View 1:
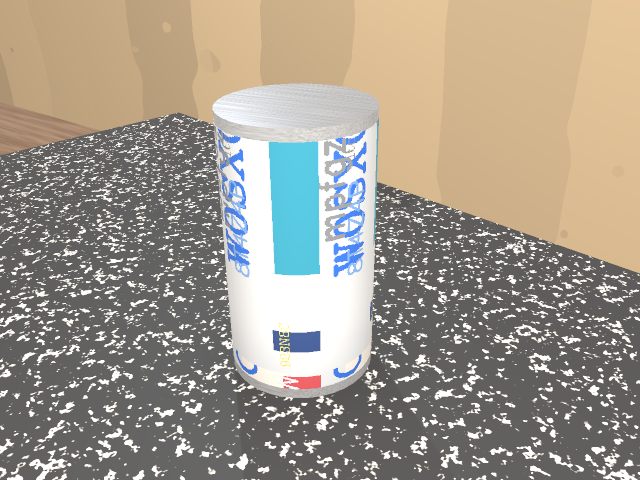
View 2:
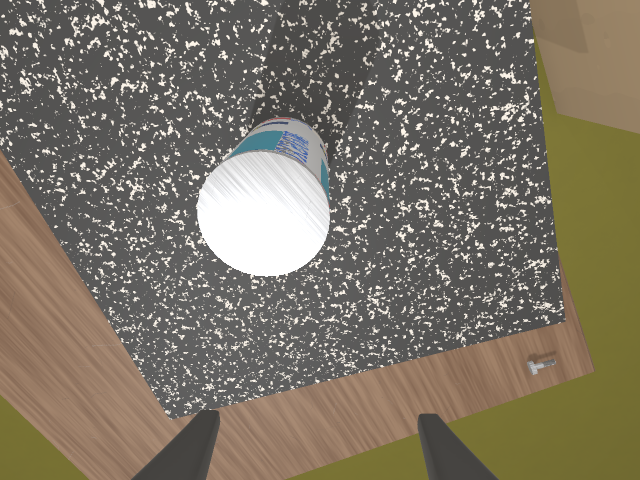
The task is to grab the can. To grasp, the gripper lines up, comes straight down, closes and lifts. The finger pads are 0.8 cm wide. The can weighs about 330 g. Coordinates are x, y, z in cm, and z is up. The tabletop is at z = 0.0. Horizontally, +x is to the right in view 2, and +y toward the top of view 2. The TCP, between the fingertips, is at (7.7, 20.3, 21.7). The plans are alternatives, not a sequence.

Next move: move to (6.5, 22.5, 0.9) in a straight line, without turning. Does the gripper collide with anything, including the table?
Yes.

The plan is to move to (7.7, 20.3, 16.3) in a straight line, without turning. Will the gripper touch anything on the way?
No.

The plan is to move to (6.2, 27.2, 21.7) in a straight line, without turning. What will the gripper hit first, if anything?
Nothing
